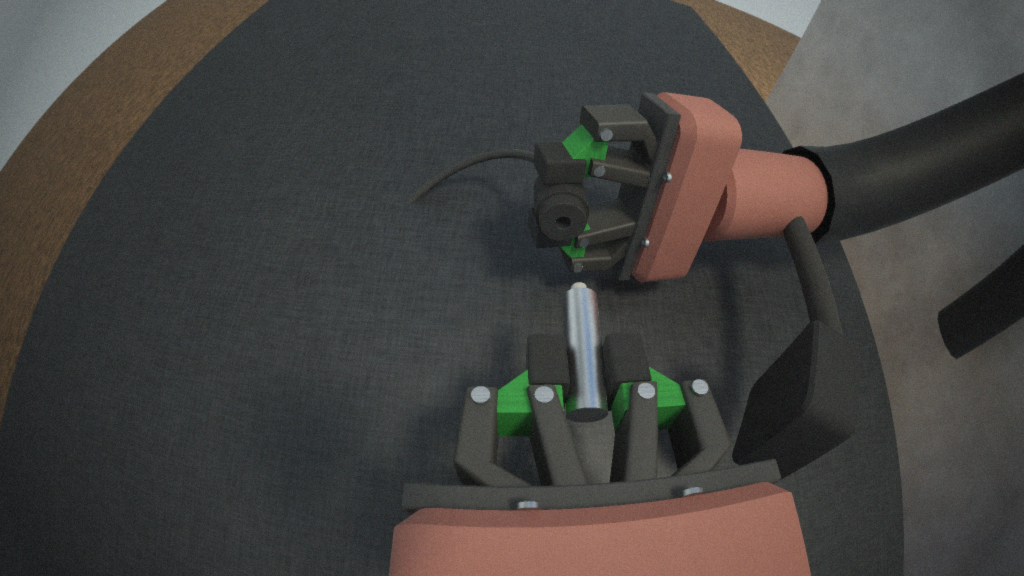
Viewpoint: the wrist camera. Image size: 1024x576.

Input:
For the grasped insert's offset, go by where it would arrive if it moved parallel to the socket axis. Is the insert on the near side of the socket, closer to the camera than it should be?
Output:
No
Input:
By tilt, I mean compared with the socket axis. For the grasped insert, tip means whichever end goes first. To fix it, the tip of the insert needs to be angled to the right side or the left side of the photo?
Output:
It needs to be angled to the left side.
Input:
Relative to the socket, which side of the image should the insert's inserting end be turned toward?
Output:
Left
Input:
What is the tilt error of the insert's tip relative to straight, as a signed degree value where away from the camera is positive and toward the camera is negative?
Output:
-3°
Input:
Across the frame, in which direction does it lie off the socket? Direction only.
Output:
right
